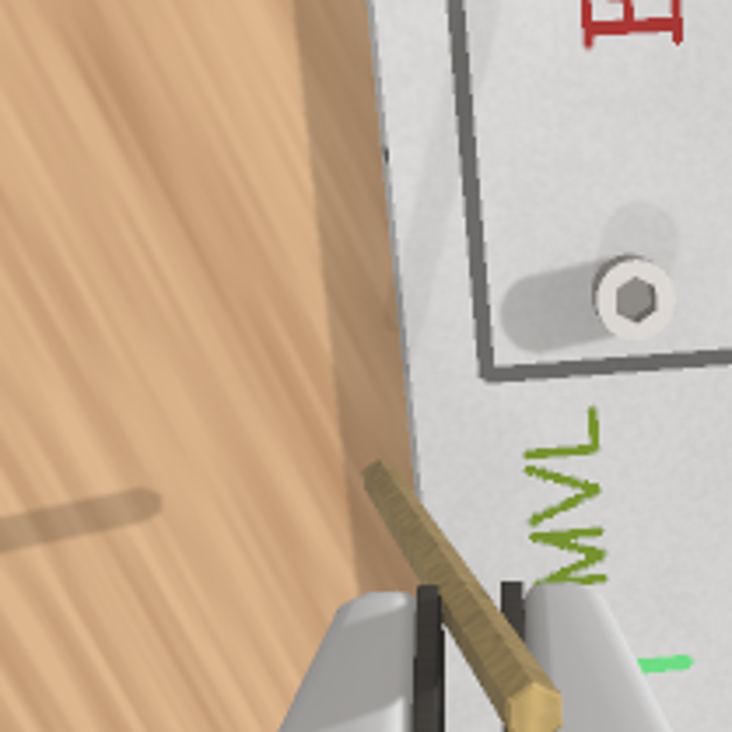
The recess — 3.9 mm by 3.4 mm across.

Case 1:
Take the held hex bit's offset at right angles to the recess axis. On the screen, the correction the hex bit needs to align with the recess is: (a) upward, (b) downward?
(a) upward
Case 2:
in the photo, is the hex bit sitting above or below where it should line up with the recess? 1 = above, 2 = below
2
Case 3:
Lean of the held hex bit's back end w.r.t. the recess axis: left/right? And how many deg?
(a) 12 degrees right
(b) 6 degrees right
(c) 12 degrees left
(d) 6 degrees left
b
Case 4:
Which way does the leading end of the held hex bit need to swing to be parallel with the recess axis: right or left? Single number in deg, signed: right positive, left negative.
6
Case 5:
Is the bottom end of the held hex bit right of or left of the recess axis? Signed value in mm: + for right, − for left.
-22.1
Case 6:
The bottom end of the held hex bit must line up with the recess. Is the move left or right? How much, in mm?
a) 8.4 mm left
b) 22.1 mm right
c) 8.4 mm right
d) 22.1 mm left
b
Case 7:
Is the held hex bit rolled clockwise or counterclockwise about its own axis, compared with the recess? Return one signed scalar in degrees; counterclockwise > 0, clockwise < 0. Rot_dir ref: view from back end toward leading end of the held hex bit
-2
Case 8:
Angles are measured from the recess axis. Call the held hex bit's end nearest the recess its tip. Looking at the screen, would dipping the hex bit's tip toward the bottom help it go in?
No
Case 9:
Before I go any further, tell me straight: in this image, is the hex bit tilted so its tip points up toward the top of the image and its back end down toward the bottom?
No
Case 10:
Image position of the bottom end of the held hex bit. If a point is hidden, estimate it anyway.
(379, 477)
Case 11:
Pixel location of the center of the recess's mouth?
(636, 300)
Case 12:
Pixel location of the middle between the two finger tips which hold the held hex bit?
(472, 614)
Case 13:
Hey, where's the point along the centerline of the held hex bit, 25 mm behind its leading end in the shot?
(414, 529)
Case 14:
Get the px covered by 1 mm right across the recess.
11.8
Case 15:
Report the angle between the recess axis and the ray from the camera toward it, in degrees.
10
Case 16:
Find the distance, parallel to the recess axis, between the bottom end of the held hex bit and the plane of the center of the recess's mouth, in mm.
Hard to tell from nearly end-on: about 0 to 14 mm. A look from the side would help.
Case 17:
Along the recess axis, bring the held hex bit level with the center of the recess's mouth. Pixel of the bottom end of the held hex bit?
(379, 468)
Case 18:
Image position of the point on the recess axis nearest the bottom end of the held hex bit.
(641, 305)
